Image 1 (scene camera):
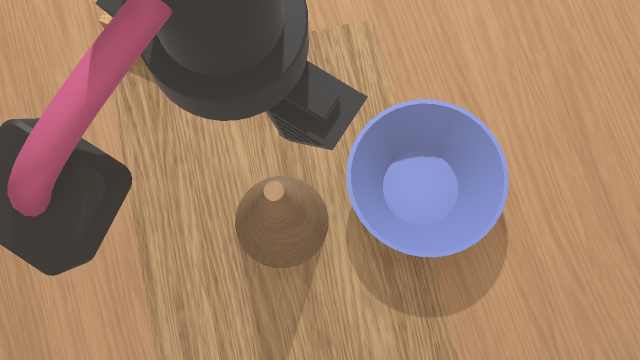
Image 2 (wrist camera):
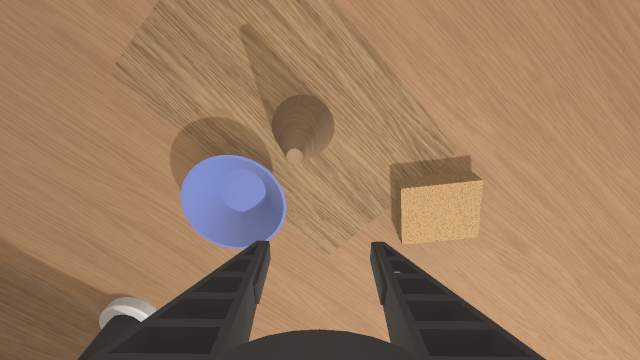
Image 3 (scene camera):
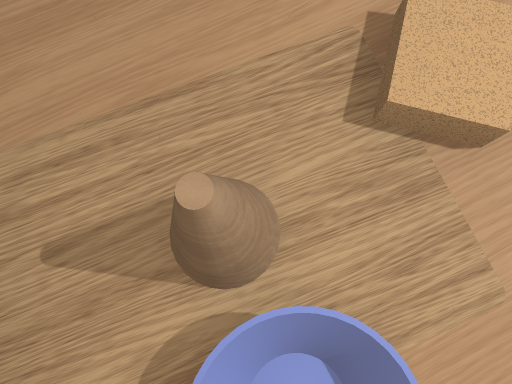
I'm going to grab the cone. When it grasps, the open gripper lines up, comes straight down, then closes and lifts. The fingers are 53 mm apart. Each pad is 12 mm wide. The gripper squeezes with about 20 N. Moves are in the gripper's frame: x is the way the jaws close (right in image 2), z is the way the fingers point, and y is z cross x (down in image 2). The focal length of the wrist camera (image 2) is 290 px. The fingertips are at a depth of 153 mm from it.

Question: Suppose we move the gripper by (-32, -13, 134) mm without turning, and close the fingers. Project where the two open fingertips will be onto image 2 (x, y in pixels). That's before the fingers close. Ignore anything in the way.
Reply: (258, 152) and (315, 152)

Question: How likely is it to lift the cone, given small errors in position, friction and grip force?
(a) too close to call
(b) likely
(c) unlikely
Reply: b
